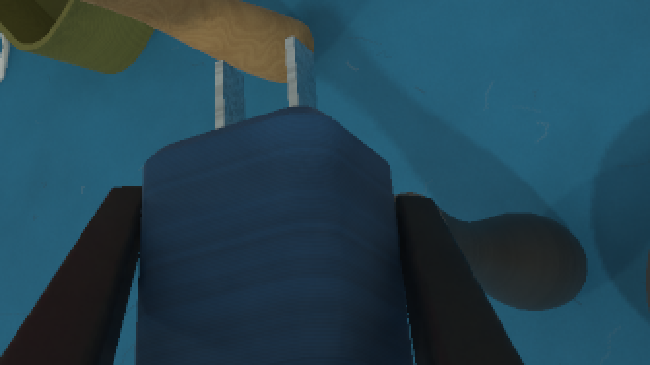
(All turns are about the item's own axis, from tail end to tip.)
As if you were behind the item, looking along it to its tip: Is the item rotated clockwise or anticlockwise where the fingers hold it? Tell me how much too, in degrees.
Anticlockwise, 31.3°
